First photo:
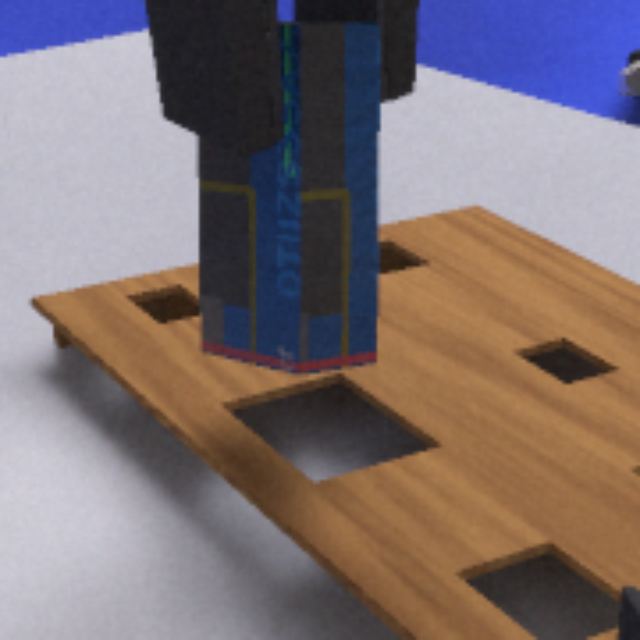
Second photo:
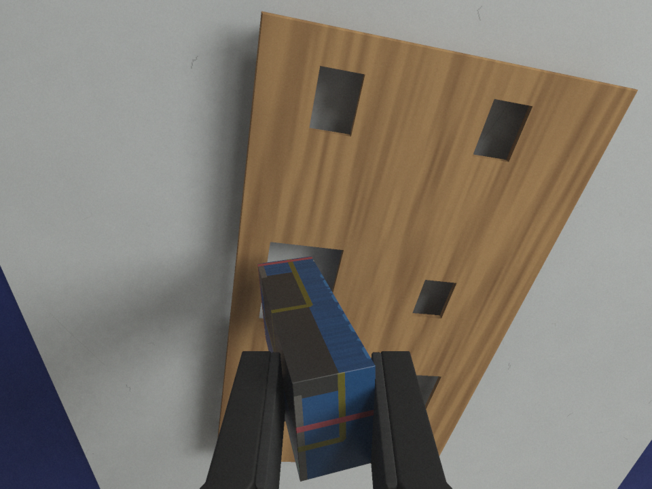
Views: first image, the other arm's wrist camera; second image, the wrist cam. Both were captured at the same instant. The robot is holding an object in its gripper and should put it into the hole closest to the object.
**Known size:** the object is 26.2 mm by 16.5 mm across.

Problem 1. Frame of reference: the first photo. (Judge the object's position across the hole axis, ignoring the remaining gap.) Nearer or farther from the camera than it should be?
farther

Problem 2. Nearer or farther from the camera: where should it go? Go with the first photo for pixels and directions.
nearer

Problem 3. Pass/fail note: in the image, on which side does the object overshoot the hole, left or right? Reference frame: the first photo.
Left

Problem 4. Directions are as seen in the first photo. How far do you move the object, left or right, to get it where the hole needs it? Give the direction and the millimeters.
6.5 mm right

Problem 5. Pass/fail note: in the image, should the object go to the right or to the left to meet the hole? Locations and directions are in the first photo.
To the right

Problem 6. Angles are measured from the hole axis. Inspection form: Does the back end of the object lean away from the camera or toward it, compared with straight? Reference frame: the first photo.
The back end leans 13° away from the camera.

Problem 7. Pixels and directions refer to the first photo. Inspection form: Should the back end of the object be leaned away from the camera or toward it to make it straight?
The back end should be leaned 13° toward the camera.

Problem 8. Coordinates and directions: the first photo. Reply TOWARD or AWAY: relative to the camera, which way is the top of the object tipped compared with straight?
AWAY

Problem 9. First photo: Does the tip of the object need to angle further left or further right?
Further right

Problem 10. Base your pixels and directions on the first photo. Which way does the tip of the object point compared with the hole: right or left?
Left

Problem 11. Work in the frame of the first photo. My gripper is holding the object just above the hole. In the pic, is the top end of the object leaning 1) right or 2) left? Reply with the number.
1
